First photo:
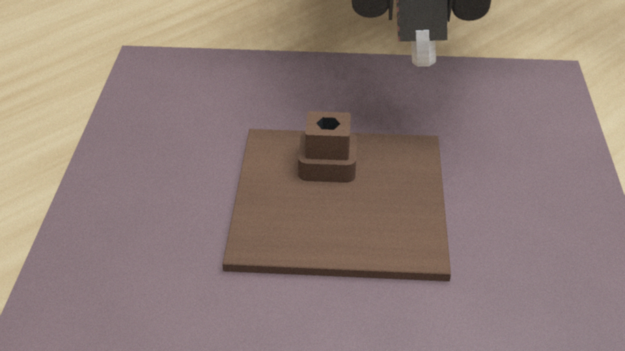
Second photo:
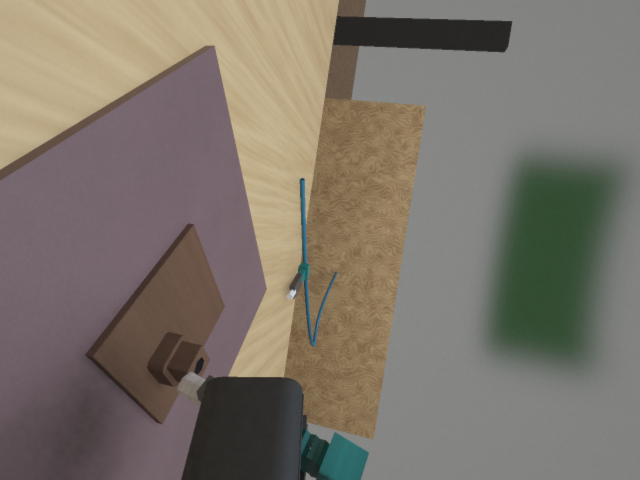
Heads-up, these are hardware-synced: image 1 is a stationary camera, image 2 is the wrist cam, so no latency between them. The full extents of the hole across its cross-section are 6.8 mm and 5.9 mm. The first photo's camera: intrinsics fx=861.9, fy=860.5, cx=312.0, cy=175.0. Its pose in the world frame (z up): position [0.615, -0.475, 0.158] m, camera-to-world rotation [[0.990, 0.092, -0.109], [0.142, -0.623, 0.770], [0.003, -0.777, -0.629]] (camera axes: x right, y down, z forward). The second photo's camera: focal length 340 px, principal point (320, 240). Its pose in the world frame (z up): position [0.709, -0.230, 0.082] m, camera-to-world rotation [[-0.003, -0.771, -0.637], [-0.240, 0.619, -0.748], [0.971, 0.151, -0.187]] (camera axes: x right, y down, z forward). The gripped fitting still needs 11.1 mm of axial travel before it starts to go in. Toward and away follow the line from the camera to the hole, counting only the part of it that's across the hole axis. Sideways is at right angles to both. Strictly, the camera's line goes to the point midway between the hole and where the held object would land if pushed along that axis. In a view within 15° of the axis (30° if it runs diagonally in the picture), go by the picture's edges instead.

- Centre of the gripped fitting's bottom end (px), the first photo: (423, 62)
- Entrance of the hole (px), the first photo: (328, 123)
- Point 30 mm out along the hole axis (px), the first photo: (330, 26)
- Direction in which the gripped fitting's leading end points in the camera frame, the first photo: [0.09, 0.89, 0.46]
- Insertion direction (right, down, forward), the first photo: [0.00, 0.78, 0.63]
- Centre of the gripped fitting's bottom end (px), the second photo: (184, 382)
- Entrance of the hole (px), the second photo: (199, 365)
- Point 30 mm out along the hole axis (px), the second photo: (275, 384)
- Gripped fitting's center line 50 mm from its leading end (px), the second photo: (347, 475)
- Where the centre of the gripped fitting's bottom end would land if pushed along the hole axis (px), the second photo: (150, 373)
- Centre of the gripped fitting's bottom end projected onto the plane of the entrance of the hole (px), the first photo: (420, 96)
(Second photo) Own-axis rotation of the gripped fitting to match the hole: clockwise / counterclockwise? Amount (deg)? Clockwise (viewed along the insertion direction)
Counterclockwise, 6 degrees
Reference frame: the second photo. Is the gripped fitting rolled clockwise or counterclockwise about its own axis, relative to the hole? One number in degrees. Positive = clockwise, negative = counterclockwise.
+6
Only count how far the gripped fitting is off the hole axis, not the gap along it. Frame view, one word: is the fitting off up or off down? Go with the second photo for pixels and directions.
down
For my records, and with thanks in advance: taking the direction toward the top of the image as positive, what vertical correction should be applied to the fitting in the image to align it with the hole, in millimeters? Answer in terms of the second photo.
+5.7 mm
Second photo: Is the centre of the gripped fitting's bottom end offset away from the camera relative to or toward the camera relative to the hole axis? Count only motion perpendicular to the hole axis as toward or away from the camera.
Toward
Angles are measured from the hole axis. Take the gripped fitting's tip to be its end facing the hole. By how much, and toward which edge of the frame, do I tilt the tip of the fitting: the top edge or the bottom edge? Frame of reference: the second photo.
13° toward the bottom edge
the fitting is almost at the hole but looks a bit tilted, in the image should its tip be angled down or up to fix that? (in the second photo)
its tip should be angled down.
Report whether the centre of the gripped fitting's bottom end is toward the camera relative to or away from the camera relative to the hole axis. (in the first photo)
Away
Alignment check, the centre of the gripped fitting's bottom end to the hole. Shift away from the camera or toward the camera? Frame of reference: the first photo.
Toward
